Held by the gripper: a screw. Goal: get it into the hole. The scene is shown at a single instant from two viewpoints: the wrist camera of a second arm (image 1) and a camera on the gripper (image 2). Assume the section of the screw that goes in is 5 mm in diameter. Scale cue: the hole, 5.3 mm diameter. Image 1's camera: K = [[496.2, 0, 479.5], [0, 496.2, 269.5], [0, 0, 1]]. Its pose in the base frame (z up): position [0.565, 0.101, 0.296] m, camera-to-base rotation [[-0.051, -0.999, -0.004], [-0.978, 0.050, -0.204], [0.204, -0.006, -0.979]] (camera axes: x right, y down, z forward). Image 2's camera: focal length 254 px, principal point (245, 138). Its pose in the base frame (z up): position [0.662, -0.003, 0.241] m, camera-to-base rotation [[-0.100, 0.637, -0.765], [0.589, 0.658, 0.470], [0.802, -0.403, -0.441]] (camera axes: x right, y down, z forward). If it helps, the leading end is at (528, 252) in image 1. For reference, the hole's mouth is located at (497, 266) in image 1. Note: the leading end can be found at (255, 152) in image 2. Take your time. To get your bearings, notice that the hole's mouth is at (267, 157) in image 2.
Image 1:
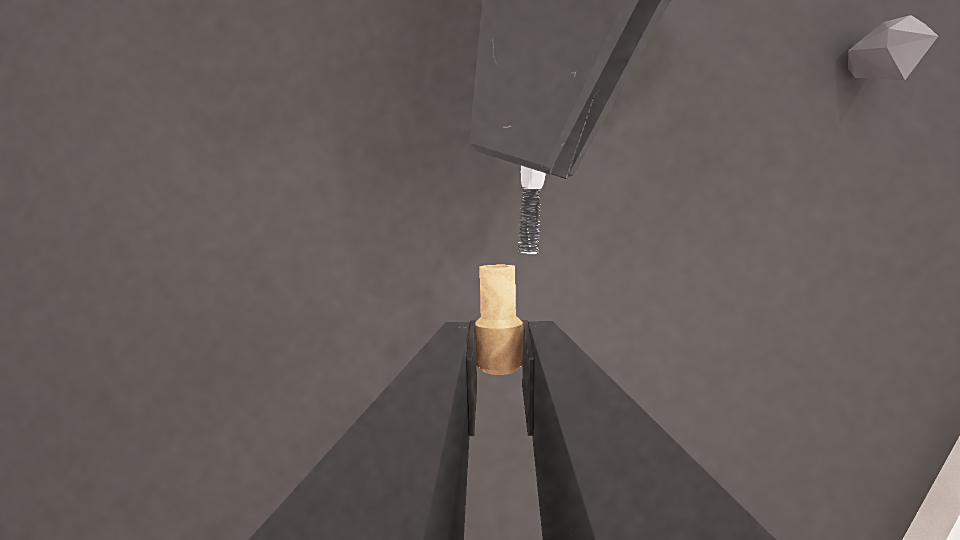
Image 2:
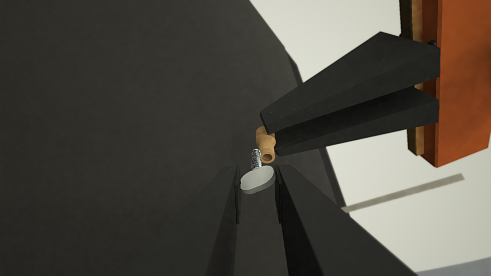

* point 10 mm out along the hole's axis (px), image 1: (496, 222)
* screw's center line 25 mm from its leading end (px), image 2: (258, 186)
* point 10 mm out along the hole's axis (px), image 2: (268, 170)
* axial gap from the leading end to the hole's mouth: 2.7 mm
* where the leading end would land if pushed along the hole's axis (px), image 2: (255, 149)
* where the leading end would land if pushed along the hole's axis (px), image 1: (528, 264)

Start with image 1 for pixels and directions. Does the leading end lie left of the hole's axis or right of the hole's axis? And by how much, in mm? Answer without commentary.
right, 7.2 mm

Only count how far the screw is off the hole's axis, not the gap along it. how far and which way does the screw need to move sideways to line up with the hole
7.2 mm left

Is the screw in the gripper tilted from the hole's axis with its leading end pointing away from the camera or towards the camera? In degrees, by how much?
away, 2°

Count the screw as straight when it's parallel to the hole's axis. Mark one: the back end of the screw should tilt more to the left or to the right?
left

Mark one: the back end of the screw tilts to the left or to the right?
right

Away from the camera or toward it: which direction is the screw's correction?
Toward the camera.

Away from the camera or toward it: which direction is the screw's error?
Away from the camera.

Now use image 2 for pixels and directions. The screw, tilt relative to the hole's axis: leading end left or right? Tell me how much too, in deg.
left, 1°
